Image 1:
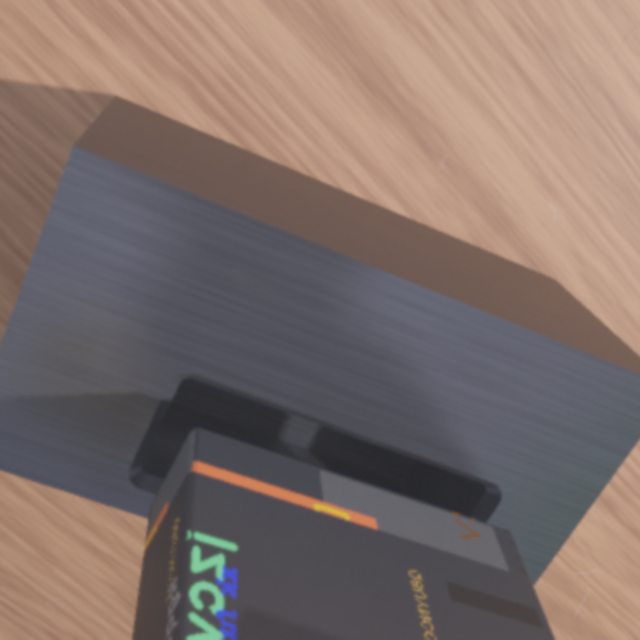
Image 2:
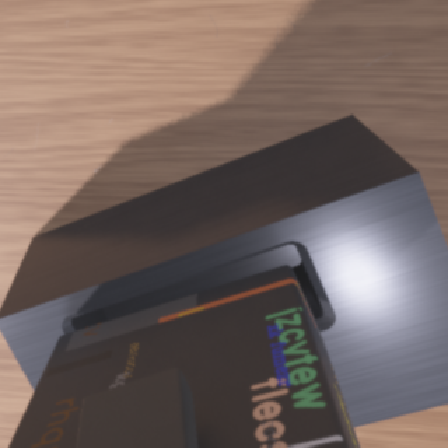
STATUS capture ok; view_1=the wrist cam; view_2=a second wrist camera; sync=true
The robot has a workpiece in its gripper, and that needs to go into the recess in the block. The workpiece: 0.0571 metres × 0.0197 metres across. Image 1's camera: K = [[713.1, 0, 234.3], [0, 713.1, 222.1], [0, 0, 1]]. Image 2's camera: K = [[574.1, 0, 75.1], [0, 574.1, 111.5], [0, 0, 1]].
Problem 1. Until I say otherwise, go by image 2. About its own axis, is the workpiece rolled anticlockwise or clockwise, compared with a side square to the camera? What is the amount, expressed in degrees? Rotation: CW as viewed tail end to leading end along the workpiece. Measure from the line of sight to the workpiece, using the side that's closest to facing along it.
27.3 degrees anticlockwise

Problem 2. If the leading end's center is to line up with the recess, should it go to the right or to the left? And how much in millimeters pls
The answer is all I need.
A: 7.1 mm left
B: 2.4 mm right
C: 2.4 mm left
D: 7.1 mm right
B

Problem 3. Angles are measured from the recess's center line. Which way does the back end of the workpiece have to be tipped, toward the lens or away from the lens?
Away from the lens

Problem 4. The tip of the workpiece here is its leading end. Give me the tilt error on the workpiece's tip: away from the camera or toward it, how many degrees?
Away from the camera, 6.3°

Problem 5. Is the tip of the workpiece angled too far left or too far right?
Too far right

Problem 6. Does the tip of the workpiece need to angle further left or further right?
Further left
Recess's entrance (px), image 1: [317, 486]
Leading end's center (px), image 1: [332, 521]
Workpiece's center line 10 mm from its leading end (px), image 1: [340, 575]
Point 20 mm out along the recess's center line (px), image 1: [335, 580]
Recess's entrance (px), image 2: [193, 322]
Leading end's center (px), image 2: [183, 340]
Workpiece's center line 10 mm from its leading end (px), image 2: [181, 365]
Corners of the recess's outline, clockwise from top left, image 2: [67, 324], [296, 247], [328, 321], [102, 389]
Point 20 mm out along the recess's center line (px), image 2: [198, 382]
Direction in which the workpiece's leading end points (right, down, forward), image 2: [0.23, -0.16, 0.96]
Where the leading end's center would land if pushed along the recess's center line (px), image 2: [183, 322]
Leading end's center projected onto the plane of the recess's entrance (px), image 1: [327, 494]
